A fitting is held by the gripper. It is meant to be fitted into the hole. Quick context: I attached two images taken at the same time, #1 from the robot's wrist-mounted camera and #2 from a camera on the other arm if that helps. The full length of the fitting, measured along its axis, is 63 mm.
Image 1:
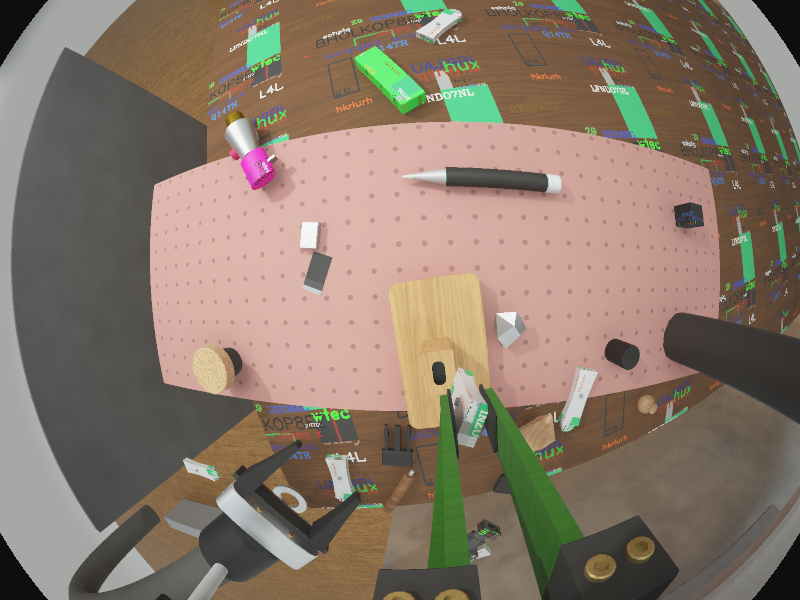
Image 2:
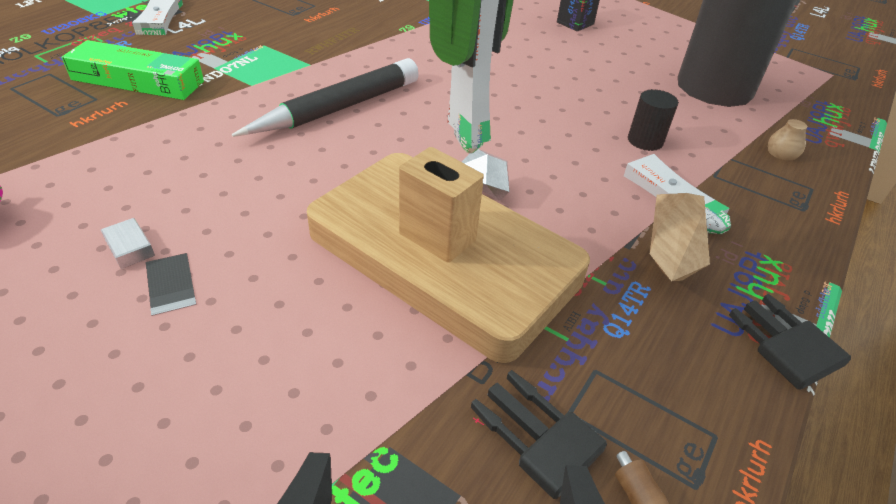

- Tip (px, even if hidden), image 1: (458, 381)
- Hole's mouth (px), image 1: (439, 373)
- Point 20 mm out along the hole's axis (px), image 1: (440, 384)
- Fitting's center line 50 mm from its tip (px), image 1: (468, 412)
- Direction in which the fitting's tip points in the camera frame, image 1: [0.10, -0.01, 0.99]
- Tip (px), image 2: (468, 148)
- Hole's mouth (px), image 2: (441, 170)
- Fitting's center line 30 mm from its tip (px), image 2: (470, 80)
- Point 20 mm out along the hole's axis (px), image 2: (444, 129)
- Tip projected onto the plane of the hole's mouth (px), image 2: (466, 163)
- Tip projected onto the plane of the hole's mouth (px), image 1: (457, 377)
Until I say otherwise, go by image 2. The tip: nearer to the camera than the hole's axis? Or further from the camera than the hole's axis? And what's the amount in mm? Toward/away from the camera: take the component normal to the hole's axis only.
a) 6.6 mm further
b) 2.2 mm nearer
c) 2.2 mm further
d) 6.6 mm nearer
a
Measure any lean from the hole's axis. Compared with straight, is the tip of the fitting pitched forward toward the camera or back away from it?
The tip is pitched forward toward the camera.
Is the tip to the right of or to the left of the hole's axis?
Right
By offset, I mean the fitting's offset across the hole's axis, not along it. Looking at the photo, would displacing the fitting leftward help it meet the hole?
Yes
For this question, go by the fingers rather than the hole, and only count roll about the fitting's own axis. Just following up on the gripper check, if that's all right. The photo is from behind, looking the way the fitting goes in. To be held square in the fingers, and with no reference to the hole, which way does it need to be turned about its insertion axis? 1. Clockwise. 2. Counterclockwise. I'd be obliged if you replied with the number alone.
2
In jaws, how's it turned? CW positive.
+24°
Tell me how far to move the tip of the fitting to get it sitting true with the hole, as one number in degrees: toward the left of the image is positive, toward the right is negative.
3°
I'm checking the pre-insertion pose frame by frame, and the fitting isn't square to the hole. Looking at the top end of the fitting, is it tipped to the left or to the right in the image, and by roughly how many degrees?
To the left, about 3°
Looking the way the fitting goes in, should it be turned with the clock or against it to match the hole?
Against it
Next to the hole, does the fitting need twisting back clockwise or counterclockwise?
counterclockwise
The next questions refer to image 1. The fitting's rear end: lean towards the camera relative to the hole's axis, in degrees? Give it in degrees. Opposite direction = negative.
4
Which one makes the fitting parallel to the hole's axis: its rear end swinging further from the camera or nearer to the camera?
Further
